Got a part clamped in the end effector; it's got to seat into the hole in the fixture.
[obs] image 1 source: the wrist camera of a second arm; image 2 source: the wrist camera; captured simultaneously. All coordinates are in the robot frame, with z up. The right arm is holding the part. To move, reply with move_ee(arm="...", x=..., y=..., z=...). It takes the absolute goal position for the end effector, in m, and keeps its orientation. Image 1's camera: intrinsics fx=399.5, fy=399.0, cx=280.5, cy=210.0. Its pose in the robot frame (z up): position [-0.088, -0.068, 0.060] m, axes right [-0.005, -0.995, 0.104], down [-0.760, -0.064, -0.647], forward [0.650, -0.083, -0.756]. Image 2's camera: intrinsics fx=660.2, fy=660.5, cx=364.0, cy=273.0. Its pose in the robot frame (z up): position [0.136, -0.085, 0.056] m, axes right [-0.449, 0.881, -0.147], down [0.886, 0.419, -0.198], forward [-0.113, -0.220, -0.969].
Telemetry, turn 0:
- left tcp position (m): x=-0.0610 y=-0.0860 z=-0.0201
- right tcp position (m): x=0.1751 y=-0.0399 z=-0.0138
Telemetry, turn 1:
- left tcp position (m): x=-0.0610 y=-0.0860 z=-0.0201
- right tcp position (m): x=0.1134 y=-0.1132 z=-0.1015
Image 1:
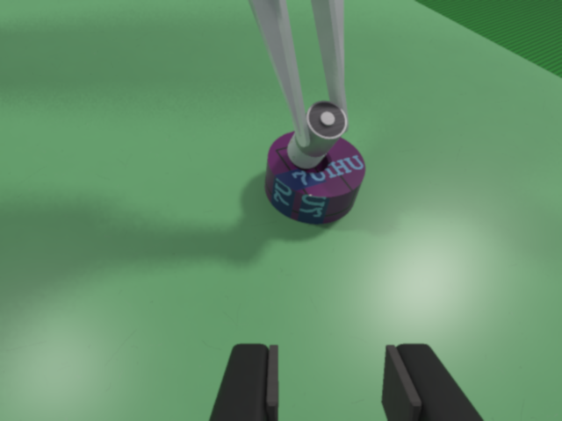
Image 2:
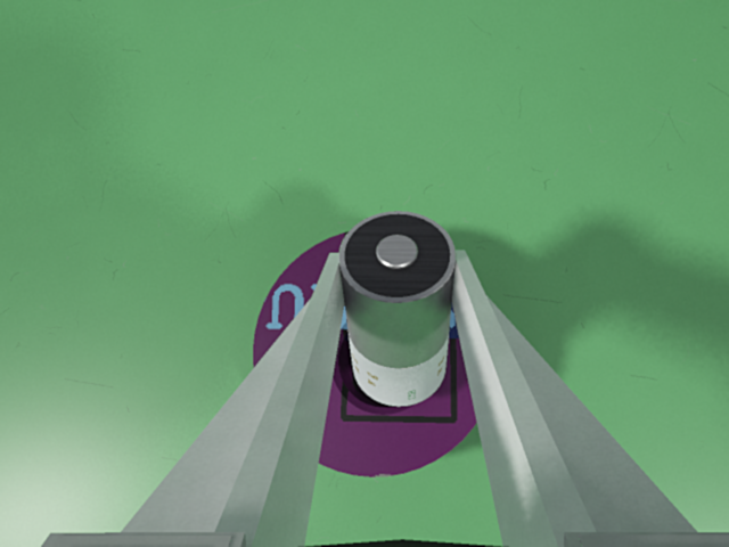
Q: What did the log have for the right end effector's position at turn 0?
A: x=0.1751 y=-0.0399 z=-0.0138
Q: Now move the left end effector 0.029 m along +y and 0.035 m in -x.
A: move_ee(arm="left", x=-0.0960, y=-0.0570, z=-0.0201)
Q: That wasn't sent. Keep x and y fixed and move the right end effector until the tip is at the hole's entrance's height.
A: move_ee(arm="right", x=0.1134, y=-0.1132, z=-0.1082)
